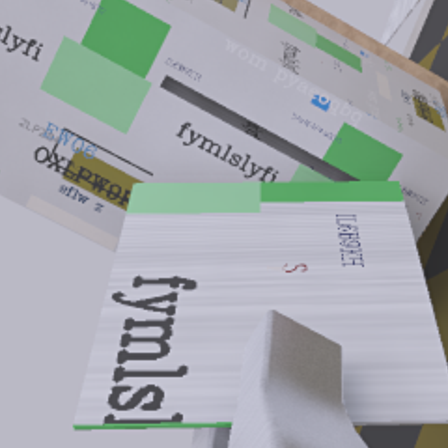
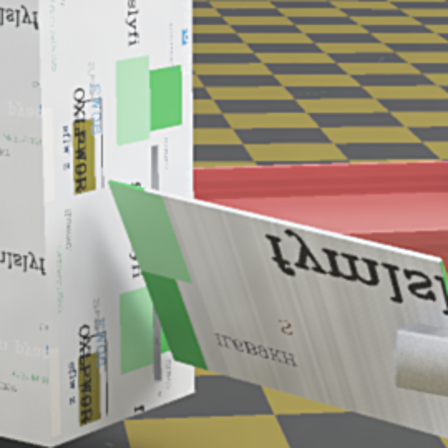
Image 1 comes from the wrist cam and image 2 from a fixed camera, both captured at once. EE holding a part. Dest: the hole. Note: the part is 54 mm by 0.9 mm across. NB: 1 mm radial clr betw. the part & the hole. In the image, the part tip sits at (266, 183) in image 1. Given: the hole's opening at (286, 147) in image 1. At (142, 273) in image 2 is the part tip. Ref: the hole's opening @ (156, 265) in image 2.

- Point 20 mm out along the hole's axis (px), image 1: (283, 181)
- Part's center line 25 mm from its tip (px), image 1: (267, 236)
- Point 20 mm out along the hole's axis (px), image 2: (227, 278)
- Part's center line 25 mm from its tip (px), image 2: (230, 296)
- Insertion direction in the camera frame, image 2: [-0.87, -0.17, 0.47]
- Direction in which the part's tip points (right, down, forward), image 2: [-0.85, -0.23, 0.46]
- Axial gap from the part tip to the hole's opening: 2 mm
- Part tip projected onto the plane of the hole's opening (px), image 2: (134, 271)
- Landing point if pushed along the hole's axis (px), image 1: (267, 180)
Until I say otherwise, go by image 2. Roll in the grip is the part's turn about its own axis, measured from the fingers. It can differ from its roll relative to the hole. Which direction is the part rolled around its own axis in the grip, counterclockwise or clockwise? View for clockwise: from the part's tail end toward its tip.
Counterclockwise
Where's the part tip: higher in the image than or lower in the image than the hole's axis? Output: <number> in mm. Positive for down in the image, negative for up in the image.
2
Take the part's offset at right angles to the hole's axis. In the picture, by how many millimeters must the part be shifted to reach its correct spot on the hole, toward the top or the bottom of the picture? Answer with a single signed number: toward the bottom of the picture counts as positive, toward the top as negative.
-2 mm
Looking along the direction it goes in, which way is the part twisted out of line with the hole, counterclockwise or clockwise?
It's twisted 29° counterclockwise out of line.
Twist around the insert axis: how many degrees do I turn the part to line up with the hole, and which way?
29°, clockwise
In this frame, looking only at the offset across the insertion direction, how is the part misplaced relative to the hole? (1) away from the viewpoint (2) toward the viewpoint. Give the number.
2
